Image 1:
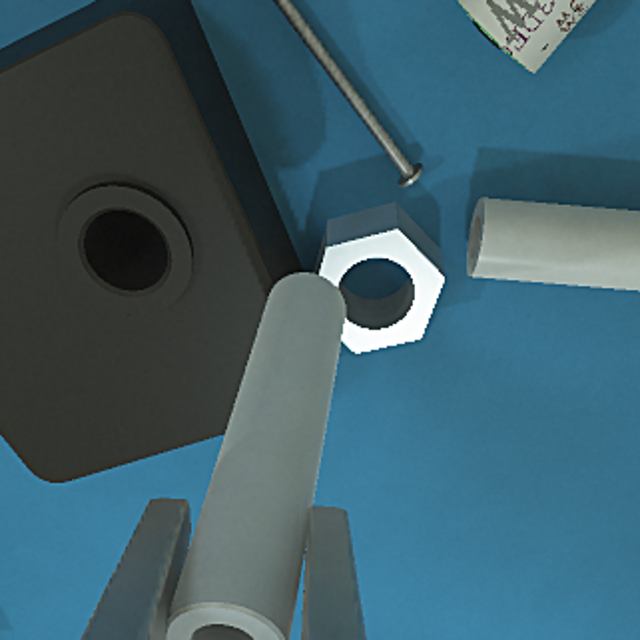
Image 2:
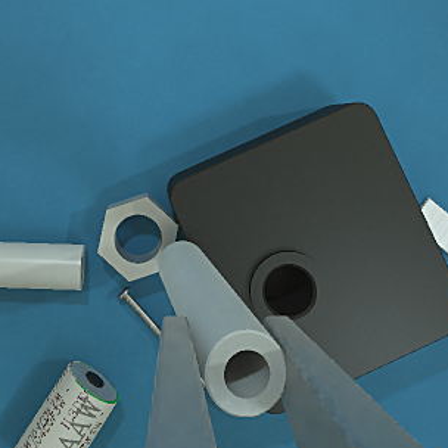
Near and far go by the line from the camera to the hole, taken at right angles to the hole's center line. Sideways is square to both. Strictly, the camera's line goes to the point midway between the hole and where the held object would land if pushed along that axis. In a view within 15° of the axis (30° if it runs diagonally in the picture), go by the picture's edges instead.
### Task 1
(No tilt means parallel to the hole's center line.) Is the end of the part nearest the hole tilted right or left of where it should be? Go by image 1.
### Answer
right
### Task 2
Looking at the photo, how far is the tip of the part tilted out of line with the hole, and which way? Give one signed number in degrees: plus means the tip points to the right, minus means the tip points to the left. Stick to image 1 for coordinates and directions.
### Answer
4.5°
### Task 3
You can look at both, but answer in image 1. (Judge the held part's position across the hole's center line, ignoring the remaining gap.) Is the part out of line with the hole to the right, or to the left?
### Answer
right
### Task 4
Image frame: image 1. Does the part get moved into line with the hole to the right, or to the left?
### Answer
left
